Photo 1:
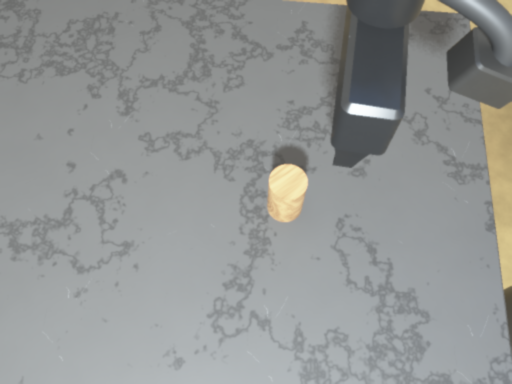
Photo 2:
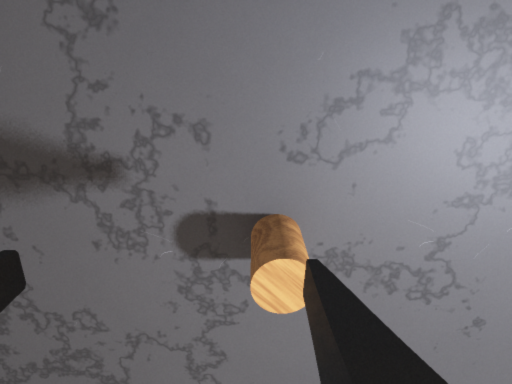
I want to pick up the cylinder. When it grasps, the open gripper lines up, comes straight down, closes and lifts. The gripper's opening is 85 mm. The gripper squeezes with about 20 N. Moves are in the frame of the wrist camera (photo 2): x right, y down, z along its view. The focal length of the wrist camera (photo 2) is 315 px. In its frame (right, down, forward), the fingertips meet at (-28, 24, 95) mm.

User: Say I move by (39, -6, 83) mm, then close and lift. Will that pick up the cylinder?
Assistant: Yes

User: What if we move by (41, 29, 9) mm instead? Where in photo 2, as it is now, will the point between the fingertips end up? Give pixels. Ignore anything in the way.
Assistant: (296, 351)

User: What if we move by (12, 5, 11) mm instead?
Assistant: (208, 278)
